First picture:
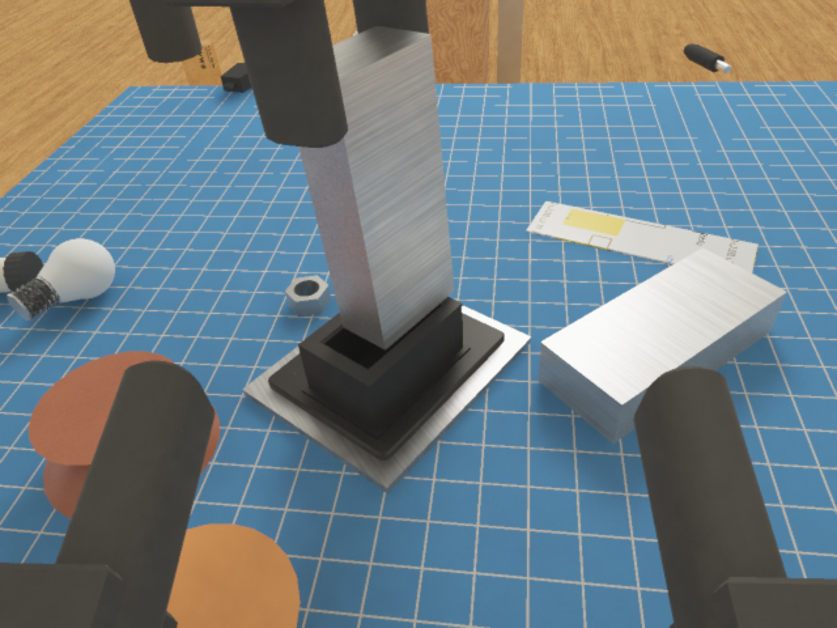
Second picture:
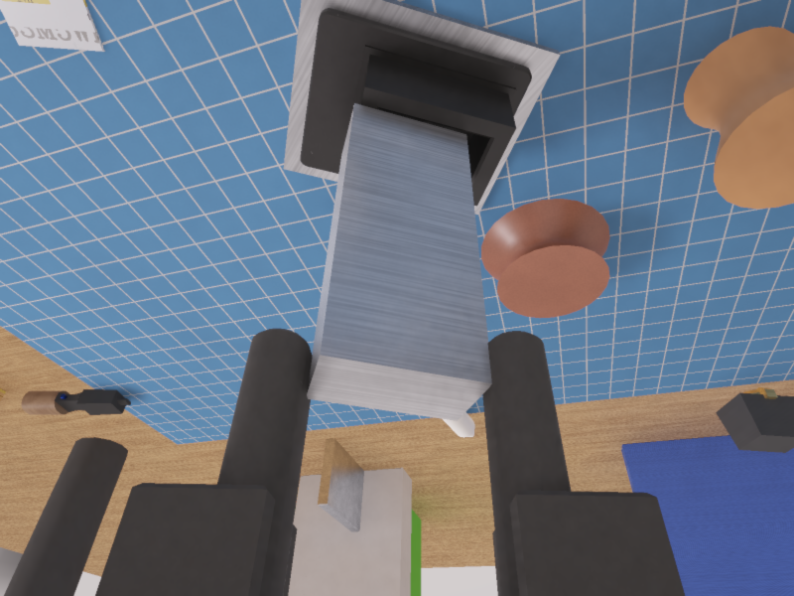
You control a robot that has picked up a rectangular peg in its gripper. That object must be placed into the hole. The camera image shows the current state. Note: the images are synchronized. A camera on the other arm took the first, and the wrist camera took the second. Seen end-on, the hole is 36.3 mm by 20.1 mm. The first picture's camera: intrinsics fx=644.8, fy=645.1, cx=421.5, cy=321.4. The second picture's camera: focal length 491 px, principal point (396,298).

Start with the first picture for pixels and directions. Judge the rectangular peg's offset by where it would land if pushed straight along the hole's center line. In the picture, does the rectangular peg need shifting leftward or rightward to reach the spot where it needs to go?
It needs shifting leftward.
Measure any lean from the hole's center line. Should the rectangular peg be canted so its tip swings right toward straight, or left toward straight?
Left
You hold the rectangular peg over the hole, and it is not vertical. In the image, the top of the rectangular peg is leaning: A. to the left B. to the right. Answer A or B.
A
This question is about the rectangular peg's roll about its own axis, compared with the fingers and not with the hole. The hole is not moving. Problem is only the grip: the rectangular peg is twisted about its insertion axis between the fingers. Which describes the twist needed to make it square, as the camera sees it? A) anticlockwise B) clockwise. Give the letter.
A
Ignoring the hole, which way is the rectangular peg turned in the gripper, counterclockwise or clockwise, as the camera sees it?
It's turned clockwise in the gripper.
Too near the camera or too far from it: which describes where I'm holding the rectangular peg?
Too far from it.
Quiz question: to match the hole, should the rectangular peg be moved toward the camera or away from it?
Toward it
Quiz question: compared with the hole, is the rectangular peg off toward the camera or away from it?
Away from it
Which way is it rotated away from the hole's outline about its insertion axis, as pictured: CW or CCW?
CW
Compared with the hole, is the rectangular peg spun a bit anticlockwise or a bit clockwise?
clockwise
